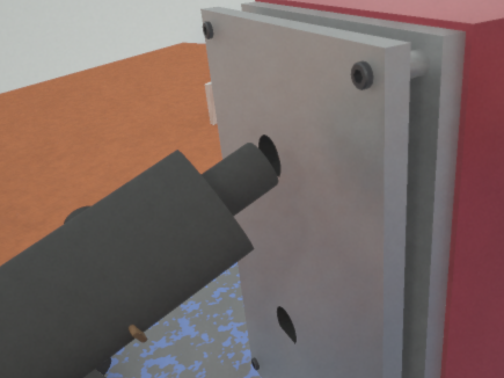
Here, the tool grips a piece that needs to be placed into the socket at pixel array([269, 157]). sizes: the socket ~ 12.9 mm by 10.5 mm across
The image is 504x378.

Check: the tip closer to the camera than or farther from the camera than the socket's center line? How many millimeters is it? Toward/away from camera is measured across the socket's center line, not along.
closer, 23 mm
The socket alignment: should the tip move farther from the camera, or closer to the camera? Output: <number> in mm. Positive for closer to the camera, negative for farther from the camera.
-23
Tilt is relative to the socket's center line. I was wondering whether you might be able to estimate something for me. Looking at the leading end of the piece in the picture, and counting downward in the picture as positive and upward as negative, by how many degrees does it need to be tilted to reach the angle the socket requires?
+18.4°
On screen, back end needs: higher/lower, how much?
Higher, 18.4°
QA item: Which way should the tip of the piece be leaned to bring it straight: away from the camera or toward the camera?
The tip should be leaned 10.1° away from the camera.
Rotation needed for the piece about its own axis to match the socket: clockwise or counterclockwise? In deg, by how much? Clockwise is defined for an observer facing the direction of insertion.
counterclockwise, 24.0°
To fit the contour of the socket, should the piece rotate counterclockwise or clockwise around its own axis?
counterclockwise
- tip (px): (263, 162)
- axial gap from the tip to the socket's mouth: 12 mm
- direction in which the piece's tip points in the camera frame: [0.78, -0.57, 0.25]
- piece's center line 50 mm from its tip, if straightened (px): (8, 237)
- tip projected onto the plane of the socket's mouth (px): (308, 149)
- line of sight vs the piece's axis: 78.2°
